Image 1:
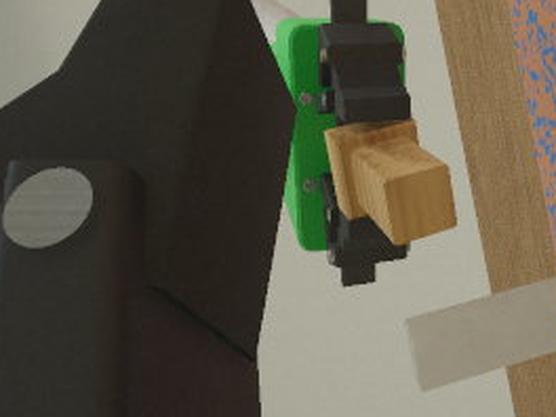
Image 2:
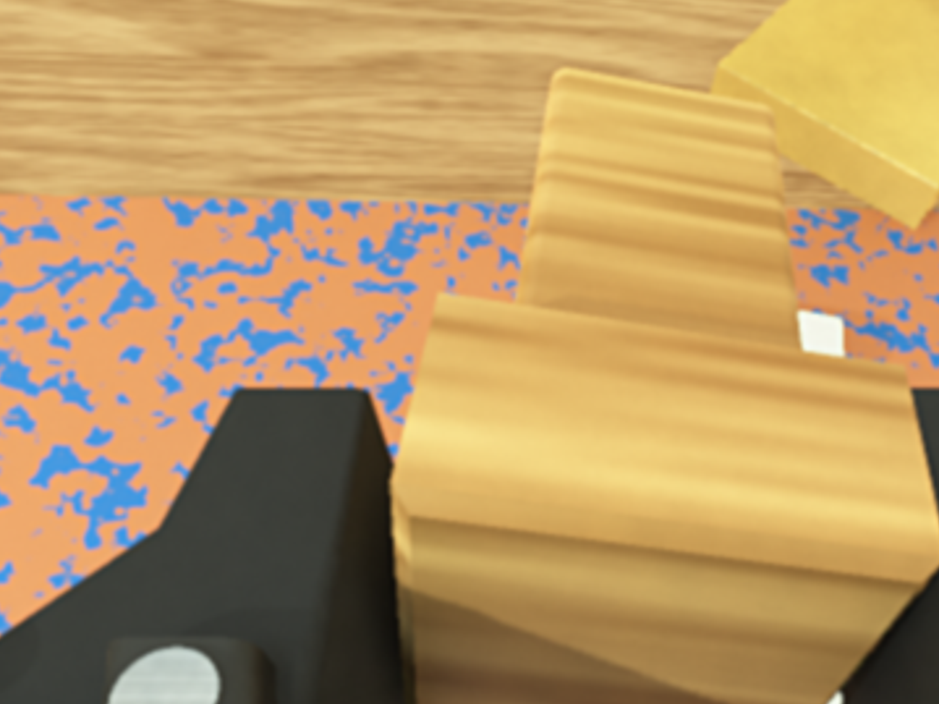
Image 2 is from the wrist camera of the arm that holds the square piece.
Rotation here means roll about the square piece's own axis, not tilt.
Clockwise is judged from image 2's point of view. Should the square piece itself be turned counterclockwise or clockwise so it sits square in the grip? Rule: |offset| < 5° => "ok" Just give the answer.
Counterclockwise
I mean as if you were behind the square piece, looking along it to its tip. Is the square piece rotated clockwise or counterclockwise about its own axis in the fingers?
Clockwise
